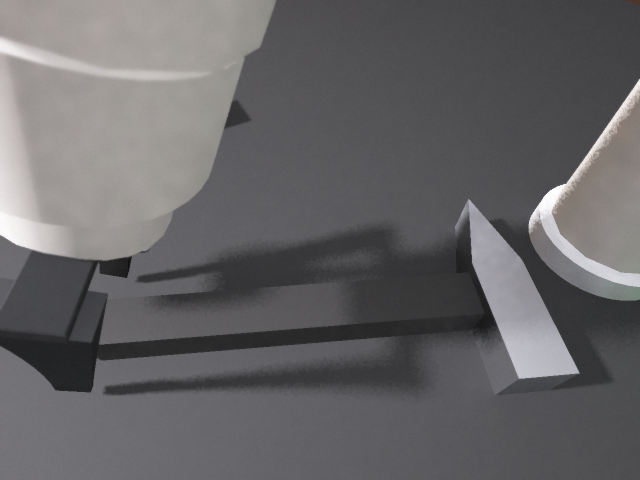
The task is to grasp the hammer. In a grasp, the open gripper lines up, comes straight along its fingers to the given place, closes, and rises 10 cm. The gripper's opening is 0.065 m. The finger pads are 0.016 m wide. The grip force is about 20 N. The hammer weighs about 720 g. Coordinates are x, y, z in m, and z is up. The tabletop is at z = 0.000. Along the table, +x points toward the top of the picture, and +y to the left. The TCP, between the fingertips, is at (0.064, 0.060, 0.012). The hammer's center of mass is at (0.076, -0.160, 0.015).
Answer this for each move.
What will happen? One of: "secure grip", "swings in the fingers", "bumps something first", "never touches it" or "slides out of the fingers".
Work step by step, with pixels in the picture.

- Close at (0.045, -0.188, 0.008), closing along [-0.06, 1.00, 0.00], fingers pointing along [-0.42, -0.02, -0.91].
Open fingertips: (478, 362) and (593, 356)
Their height above the table: 0.008 m
Way in: clear.
The fingers overlap it by 0.028 m from their tips.
Width at the pads: 0.032 m
Once gripped, the pads press on it head-on.
Weight: about 720 g
Center of mass: (475, 303)
The pads can hold that.
Answer: secure grip
